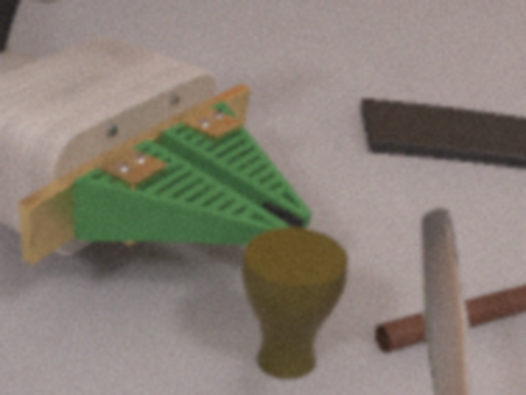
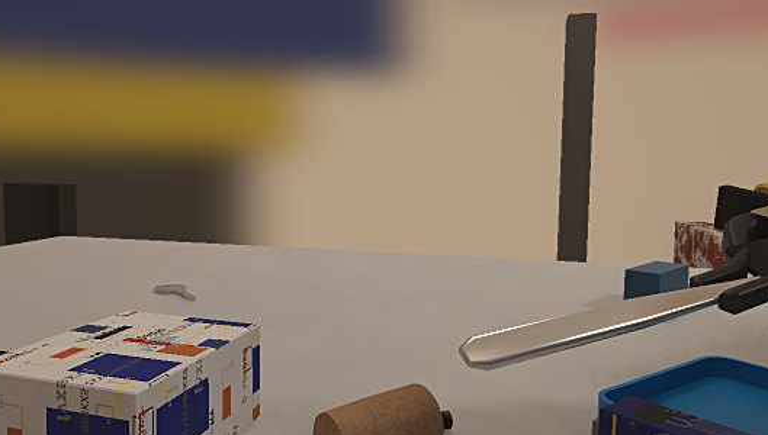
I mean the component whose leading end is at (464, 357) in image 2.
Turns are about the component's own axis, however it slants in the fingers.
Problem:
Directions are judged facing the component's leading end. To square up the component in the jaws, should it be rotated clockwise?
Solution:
No
